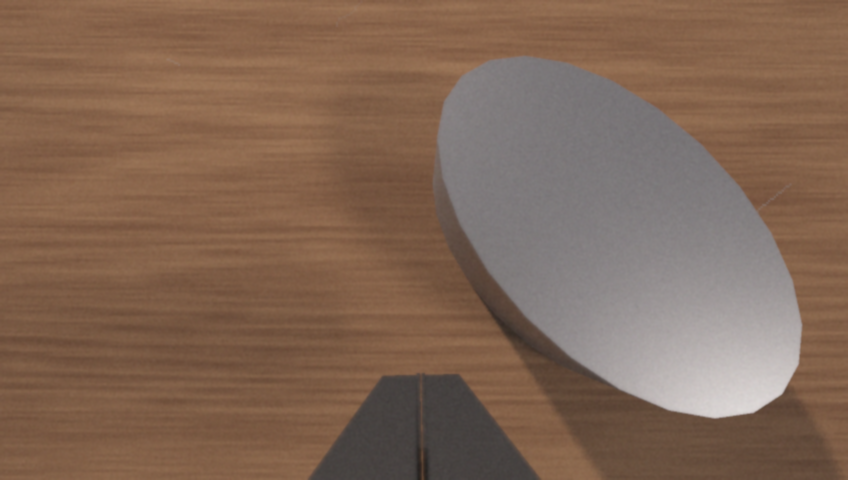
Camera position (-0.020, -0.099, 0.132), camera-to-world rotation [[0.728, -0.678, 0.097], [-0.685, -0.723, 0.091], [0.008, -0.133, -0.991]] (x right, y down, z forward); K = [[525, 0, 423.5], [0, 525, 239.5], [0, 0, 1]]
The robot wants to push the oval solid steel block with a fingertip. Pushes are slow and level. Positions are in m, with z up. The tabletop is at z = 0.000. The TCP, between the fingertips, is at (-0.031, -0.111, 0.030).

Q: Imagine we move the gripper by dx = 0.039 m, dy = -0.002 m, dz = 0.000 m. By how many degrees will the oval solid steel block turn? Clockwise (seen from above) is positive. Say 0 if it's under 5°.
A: 0

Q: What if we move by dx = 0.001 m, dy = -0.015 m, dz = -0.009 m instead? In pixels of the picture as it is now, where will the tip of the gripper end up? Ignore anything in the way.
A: (475, 437)
